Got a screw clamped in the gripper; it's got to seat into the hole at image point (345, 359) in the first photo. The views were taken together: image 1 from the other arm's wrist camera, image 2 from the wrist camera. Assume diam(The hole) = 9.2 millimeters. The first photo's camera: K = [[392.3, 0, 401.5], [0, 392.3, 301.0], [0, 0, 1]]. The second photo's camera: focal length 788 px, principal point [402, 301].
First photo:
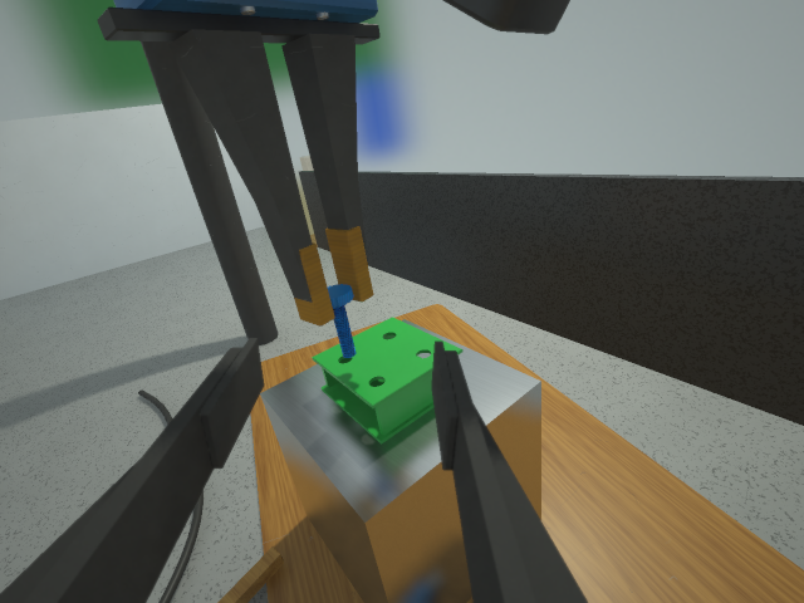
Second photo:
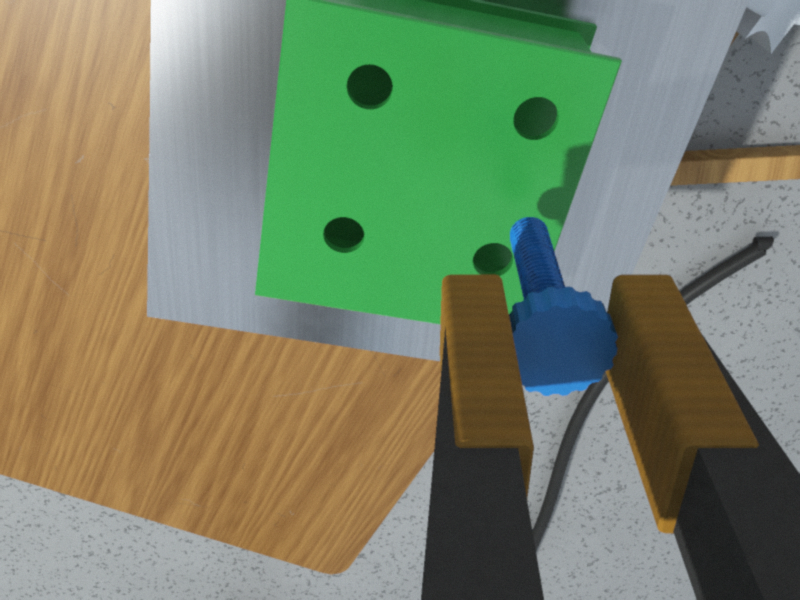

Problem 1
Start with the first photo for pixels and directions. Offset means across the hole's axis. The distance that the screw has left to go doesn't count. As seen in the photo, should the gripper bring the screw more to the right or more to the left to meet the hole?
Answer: It should bring it more to the left.

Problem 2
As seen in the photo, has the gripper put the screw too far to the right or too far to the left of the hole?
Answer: It has put it too far to the right.

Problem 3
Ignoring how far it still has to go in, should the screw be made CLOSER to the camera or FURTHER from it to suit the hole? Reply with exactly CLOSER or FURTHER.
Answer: FURTHER
